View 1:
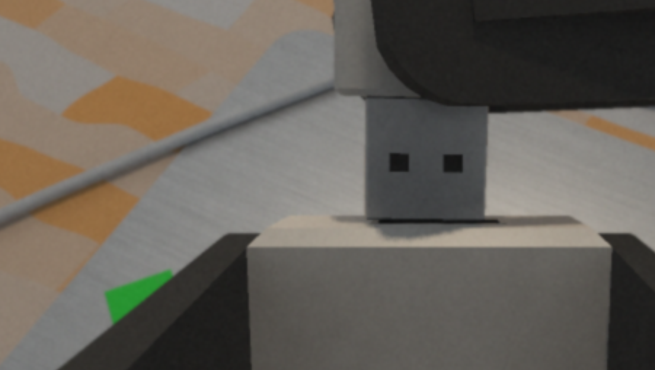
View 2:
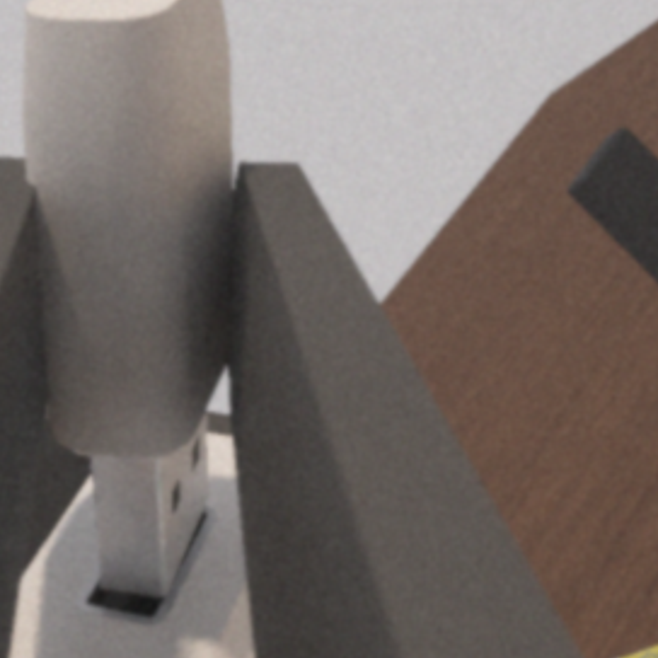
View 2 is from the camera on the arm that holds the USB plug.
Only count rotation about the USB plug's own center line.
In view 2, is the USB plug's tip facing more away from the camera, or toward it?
away

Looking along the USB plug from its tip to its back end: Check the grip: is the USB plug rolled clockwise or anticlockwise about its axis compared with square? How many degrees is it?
16° anticlockwise

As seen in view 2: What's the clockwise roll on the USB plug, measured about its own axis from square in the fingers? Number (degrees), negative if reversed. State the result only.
16
